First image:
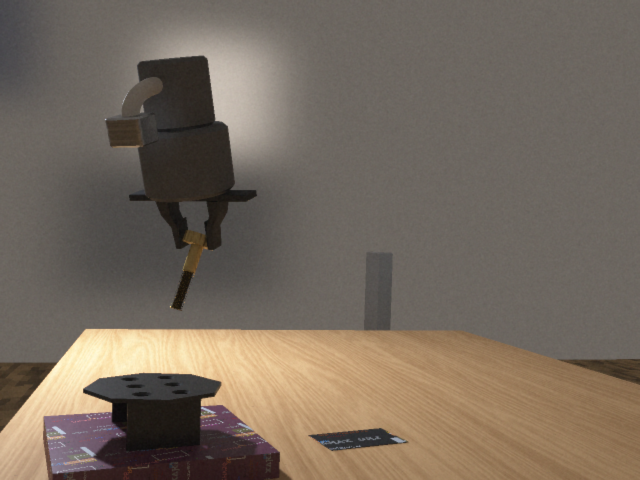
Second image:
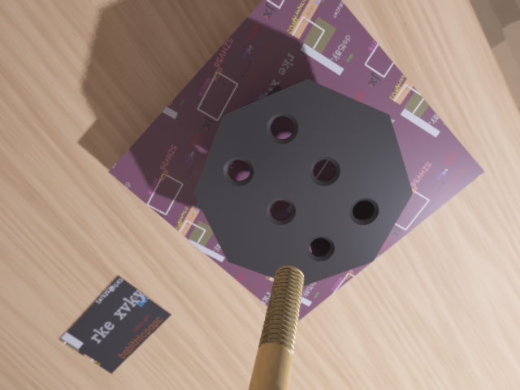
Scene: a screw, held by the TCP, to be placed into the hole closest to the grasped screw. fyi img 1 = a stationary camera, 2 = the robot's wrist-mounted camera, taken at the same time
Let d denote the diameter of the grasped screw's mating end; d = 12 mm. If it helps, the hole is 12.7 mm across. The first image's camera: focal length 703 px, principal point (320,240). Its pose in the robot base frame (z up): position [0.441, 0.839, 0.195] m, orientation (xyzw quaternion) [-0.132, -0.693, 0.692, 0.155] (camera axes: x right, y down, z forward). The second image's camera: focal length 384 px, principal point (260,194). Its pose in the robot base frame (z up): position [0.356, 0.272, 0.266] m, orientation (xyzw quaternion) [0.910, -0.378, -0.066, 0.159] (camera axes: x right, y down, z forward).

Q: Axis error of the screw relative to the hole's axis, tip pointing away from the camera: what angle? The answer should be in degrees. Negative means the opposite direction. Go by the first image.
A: -4.7

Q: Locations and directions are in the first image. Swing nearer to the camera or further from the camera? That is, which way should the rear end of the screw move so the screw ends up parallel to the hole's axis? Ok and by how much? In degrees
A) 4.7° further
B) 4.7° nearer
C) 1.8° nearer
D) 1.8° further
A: B
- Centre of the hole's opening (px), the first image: (173,384)
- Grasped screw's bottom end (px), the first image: (175,309)
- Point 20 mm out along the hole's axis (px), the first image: (174,362)
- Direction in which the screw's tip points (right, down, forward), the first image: [-0.30, 0.95, -0.14]
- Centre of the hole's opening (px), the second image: (281,211)
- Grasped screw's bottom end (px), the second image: (289,275)
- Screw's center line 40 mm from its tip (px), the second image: (272,365)
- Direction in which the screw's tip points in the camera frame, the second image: [0.20, -0.53, 0.82]
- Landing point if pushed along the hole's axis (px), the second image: (281,211)
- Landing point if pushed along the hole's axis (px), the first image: (173,384)
